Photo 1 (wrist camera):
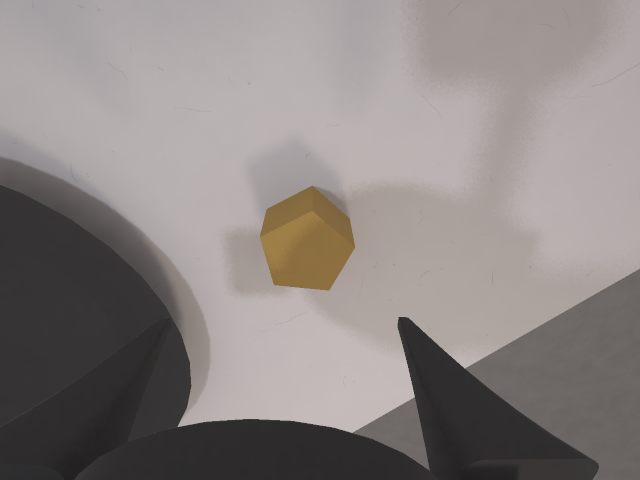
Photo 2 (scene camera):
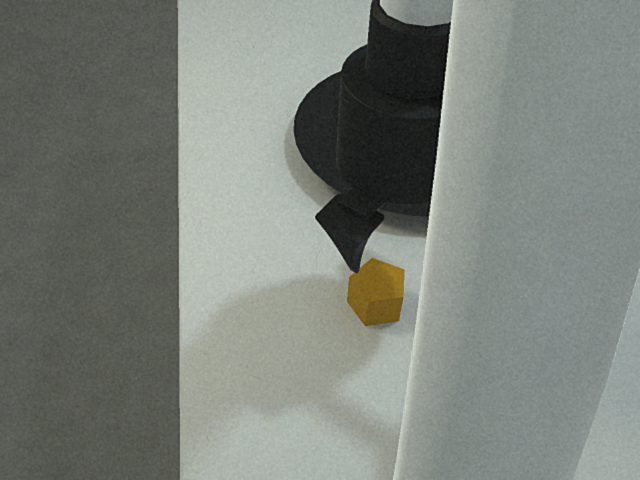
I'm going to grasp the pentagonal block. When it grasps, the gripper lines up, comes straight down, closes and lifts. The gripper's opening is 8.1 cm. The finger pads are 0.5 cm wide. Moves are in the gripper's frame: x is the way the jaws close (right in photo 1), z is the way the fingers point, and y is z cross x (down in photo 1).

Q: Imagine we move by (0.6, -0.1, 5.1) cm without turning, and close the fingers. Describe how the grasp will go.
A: It's held firmly, and lifts cleanly.
